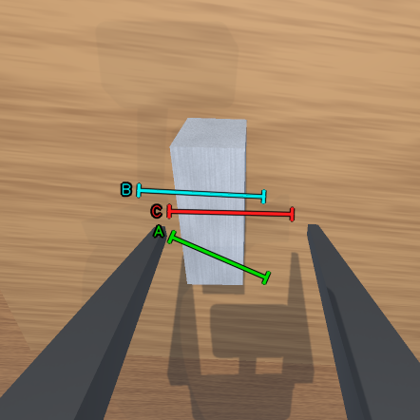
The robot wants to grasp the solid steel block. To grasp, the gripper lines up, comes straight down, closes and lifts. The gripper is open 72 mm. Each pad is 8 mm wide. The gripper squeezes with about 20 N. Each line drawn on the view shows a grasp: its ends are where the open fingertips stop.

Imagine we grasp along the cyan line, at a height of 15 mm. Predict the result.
It's held firmly, and lifts cleanly.
